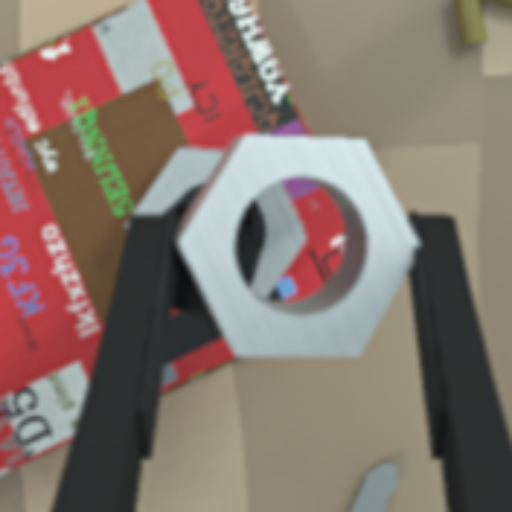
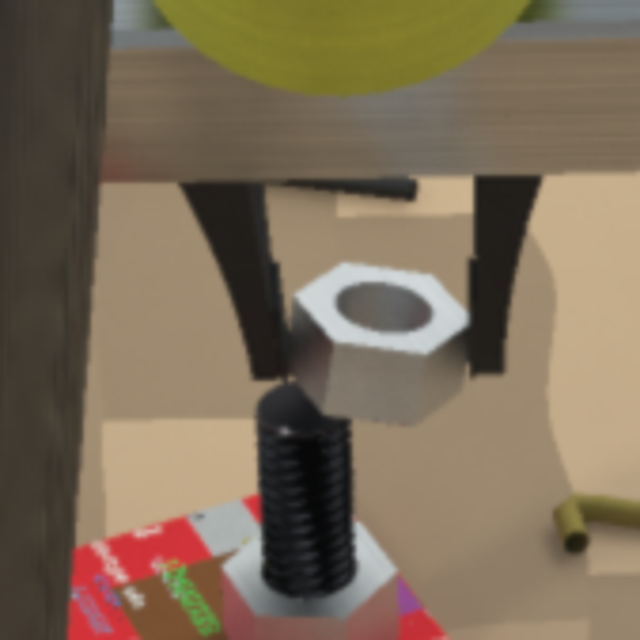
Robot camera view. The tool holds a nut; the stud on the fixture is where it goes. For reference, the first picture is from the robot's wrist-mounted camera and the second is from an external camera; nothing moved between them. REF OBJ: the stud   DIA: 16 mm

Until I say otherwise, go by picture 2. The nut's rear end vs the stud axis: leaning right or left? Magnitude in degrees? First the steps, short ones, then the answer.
Leading end at (372,380)
10 mm back along its center line: (380,326)
If it were straight, that would be at (370,327)
The difference has a component of 10.0 px right
At about 6.14 px/mm, that's 10.0 / 6.14 = 1.6 mm
Its rear end leans asin(1.6 / 10) = 9° that way, so its leading end points left
=> 9° right

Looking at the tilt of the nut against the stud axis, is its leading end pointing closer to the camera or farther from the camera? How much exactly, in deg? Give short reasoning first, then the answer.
Leading end at (372,380)
10 mm back along its center line: (380,326)
If it were straight, that would be at (370,327)
The difference has a component of 1.3 px farther from the camera
At about 3.37 px/mm, that's 1.3 / 3.37 = 0.4 mm
Its rear end leans asin(0.4 / 10) = 2° that way, so its leading end points closer to the camera
=> 2° closer

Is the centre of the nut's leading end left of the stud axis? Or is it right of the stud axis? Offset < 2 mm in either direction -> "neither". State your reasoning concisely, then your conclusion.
Leading end at (372,380), stud at (302,405)
Gap along the axis ≈ 2.5 mm
Pushed straight on, it lands at (372,393)
Its miss has a component of 70.5 px right
Scale that way ≈ 6.11 px/mm
Offset = 70.5 / 6.11 = 11.5 mm
=> right

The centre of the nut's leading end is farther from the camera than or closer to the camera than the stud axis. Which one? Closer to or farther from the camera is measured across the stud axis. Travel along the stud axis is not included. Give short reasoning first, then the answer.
Leading end at (372,380), stud at (302,405)
Gap along the axis ≈ 2.5 mm
Pushed straight on, it lands at (372,393)
Its miss has a component of 8.2 px farther from the camera
Scale that way ≈ 3.47 px/mm
Offset = 8.2 / 3.47 = 2.4 mm
=> farther
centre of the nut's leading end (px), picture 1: (284,237)
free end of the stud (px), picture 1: (199,257)
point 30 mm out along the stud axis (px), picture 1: (175,294)
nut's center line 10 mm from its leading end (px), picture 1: (297,243)
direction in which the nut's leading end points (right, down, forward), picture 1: [-0.18, 0.16, 0.97]
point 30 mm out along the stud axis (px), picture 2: (296,244)
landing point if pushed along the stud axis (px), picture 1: (284,235)

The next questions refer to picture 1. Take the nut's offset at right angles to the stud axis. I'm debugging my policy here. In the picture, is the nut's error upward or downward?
Upward

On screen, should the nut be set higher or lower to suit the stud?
lower
